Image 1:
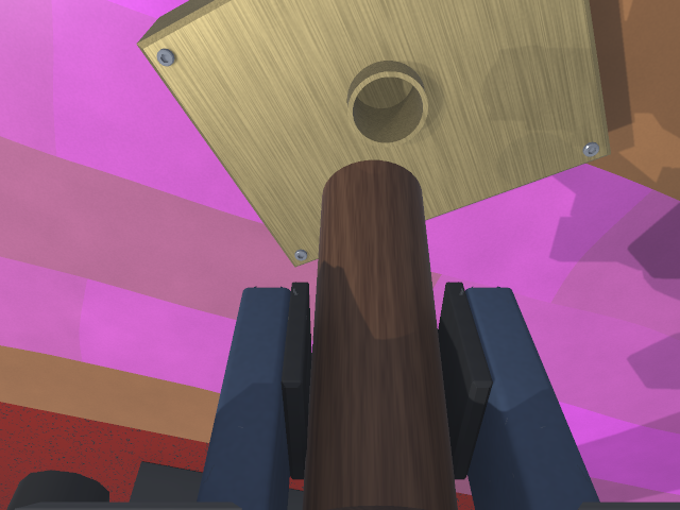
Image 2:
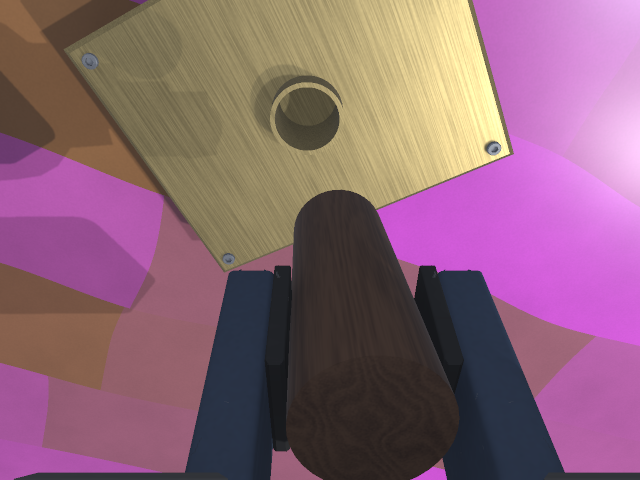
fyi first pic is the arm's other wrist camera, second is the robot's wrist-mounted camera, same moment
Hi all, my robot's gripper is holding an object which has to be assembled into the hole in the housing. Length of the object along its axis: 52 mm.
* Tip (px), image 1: (371, 199)
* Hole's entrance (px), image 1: (387, 111)
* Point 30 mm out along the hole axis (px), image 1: (397, 174)
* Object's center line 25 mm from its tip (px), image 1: (374, 319)
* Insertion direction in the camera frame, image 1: [0.01, -0.66, 0.75]
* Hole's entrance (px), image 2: (307, 120)
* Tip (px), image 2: (337, 231)
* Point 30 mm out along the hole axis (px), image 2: (306, 164)
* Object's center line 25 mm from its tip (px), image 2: (348, 293)
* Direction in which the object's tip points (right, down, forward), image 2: [-0.03, -0.40, 0.92]
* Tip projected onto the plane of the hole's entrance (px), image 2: (330, 142)
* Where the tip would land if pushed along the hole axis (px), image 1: (363, 86)
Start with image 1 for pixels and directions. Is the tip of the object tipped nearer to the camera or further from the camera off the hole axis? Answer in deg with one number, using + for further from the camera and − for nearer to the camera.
-9
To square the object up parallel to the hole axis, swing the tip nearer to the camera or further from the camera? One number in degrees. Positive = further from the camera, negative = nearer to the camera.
9
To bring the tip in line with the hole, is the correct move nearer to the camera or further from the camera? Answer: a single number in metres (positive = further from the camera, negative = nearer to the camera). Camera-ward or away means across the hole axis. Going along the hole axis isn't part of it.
0.0074
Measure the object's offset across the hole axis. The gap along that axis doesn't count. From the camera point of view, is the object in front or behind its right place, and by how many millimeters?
In front, 7.4 mm
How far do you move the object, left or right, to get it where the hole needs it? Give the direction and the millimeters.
5.3 mm right
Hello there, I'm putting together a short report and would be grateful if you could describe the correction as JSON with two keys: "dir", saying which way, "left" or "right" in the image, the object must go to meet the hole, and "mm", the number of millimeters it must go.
{"dir": "right", "mm": 5.3}
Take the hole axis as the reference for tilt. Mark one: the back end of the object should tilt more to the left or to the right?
right
